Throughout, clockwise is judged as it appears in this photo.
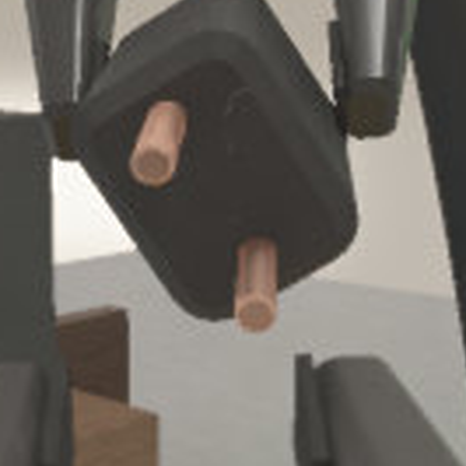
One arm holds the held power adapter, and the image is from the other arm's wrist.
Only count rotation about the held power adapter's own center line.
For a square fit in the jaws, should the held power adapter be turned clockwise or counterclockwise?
Clockwise
